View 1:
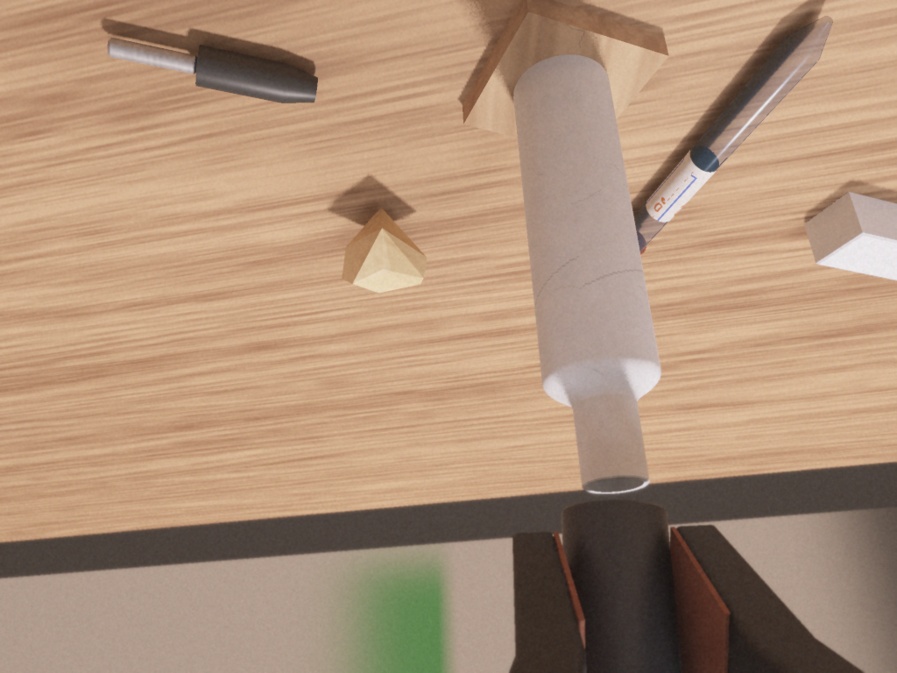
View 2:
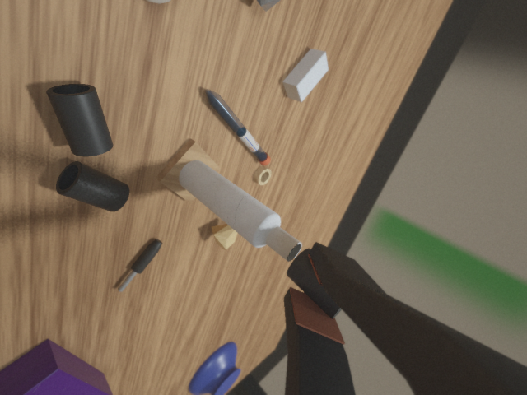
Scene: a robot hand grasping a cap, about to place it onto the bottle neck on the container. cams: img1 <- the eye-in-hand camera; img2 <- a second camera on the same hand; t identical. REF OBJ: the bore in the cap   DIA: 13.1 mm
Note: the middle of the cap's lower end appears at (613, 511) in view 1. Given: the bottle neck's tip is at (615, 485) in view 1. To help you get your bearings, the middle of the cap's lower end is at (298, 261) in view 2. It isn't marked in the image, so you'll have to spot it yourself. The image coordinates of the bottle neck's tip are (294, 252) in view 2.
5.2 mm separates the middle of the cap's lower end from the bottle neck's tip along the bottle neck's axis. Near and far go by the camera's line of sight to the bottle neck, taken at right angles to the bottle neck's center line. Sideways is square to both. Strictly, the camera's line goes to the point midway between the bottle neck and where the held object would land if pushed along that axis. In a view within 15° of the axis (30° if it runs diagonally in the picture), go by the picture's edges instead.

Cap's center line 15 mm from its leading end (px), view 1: (619, 605)
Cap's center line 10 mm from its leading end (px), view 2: (314, 276)
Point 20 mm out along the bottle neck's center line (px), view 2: (328, 277)
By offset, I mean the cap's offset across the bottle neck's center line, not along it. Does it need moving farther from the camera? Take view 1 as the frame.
Yes.
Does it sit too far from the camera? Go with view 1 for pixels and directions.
No.
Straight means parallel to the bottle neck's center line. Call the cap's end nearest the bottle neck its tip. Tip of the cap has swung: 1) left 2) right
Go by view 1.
2
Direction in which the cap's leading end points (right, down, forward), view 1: [0.04, -0.90, 0.44]
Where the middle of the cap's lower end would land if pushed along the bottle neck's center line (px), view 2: (290, 255)
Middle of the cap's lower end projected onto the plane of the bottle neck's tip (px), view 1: (609, 481)
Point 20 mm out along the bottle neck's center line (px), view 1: (632, 606)
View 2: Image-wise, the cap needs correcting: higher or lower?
Higher
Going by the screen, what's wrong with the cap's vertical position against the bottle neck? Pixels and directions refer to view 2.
It's low
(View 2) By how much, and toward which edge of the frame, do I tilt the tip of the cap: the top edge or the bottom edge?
4.0° toward the bottom edge
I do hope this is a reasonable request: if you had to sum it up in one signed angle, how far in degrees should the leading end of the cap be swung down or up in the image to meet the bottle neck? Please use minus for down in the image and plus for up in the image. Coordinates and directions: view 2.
-4.0°
